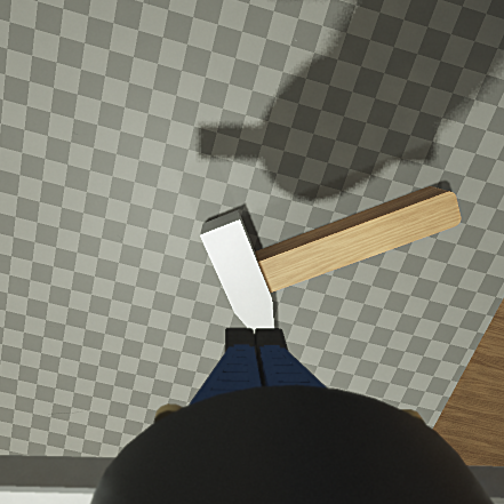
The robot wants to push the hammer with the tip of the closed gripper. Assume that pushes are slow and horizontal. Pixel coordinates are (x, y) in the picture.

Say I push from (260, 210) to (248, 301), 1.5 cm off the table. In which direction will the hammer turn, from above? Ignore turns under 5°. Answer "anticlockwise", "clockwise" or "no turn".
clockwise
